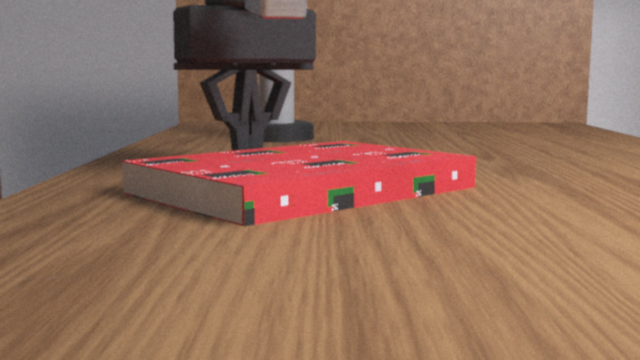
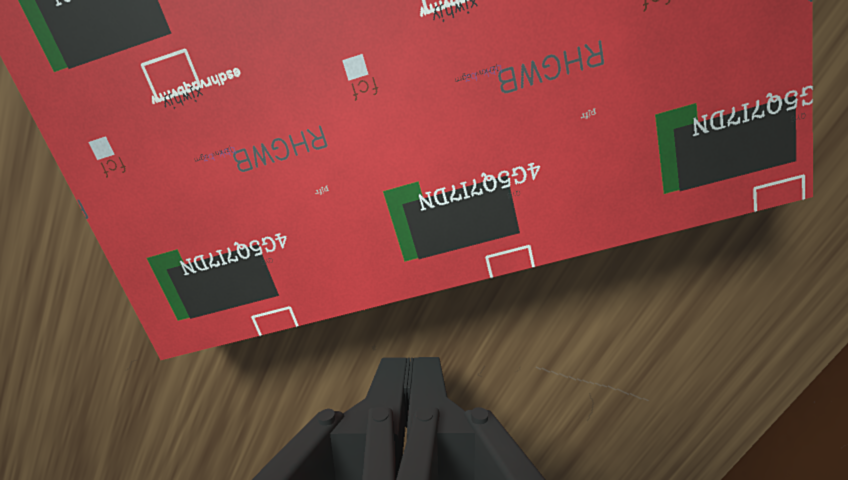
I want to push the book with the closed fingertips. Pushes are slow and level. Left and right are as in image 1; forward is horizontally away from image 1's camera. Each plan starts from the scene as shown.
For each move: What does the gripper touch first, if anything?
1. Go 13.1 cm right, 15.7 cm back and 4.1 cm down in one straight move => The book
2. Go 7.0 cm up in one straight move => Nothing
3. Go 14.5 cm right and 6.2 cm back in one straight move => The book
